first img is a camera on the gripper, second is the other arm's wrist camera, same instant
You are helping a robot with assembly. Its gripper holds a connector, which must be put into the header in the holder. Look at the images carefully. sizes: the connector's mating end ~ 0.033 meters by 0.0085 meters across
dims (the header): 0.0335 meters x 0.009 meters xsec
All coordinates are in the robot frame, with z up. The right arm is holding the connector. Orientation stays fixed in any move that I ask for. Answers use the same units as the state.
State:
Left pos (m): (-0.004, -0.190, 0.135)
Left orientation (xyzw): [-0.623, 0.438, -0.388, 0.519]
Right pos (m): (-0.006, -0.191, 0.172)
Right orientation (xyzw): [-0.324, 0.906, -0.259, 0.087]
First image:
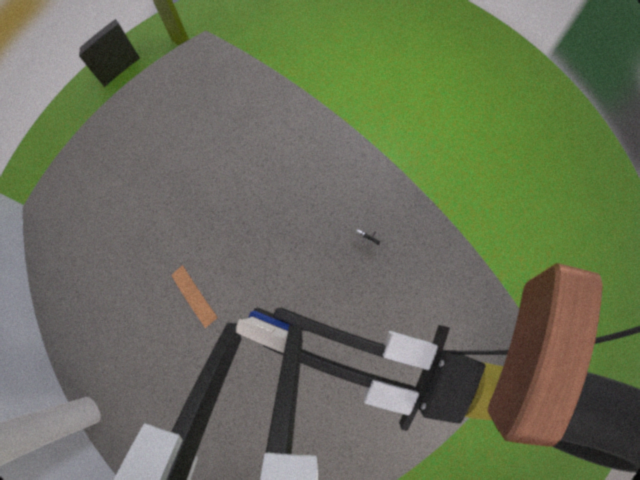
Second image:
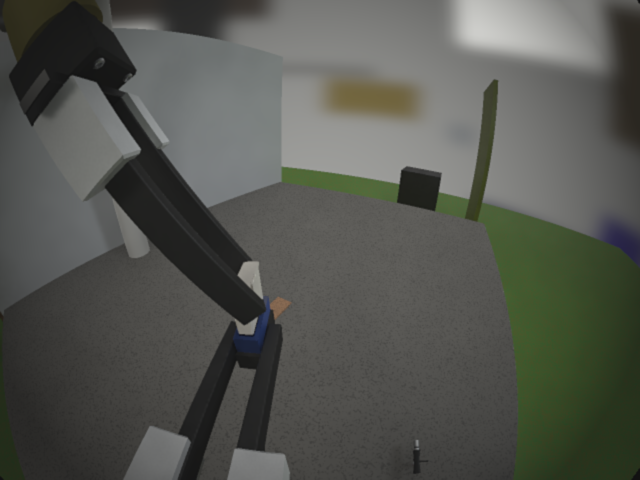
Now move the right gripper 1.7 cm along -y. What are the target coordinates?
(-0.006, -0.208, 0.172)
